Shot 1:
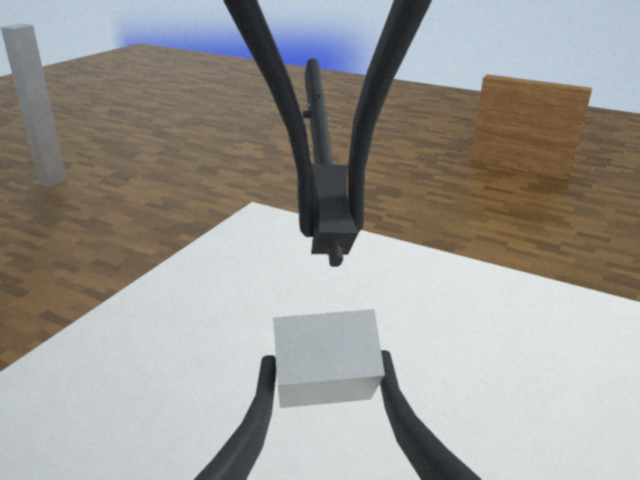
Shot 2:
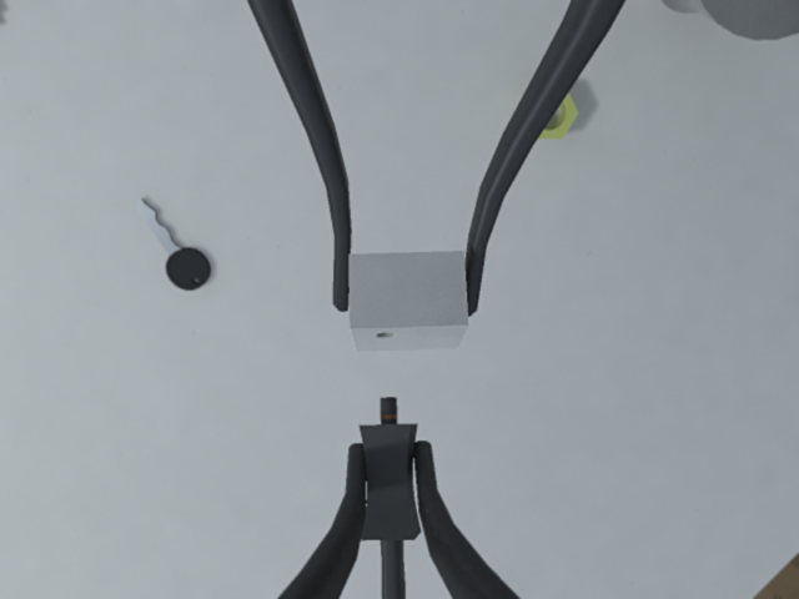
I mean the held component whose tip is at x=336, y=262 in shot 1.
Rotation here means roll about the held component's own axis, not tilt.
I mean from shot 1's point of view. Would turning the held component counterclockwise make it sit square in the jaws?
Yes

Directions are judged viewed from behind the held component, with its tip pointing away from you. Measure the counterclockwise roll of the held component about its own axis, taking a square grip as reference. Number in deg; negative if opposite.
10
